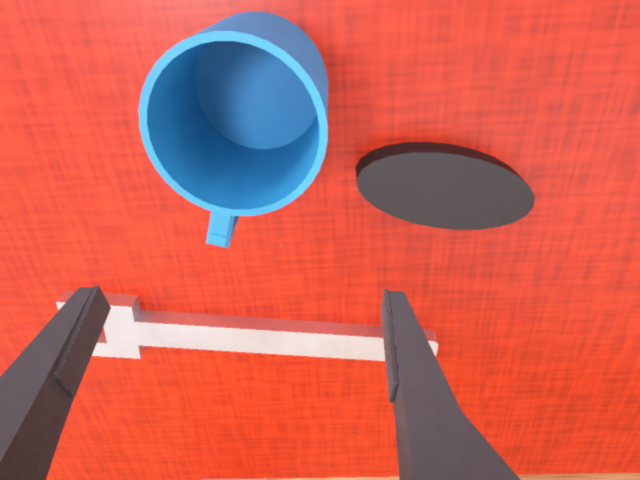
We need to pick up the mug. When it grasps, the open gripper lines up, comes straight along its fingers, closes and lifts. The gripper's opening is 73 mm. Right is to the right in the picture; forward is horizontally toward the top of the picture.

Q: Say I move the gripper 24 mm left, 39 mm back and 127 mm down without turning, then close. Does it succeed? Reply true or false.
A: true

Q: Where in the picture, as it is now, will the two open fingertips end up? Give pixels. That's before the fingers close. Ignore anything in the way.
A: (174, 209) and (309, 210)

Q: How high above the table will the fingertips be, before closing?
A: 59 mm

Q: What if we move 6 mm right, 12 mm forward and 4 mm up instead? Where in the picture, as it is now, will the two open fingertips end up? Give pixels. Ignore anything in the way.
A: (111, 266) and (412, 270)

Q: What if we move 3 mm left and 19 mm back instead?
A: (109, 348) and (366, 351)
